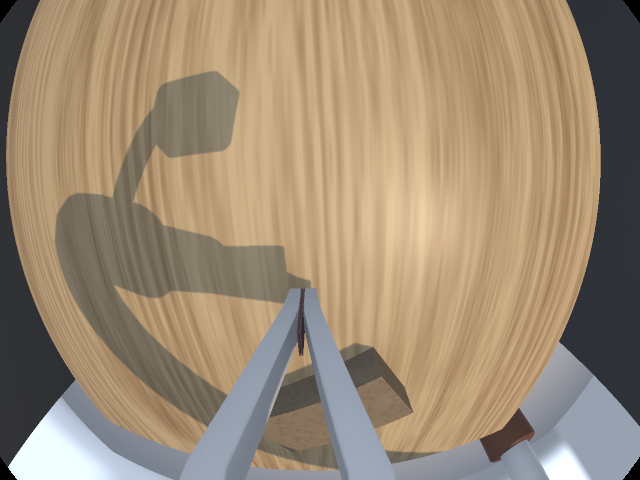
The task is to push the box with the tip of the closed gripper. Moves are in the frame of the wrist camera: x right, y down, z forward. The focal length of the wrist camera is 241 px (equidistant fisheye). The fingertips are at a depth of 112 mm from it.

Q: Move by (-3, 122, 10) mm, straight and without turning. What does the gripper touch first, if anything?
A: The box

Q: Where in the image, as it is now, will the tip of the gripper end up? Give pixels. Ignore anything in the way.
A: (304, 453)

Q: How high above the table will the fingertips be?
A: 30 mm

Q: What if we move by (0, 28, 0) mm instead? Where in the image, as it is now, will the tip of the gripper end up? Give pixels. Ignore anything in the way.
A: (304, 352)
